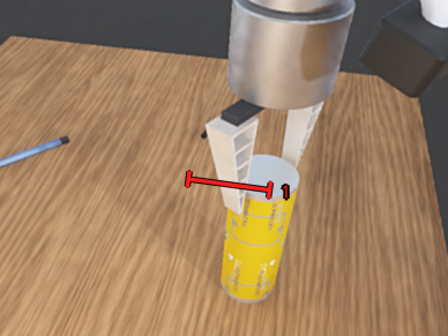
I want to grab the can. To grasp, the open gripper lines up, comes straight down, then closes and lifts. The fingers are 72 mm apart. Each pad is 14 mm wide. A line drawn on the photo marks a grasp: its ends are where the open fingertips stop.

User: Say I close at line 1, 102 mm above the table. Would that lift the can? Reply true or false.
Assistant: false
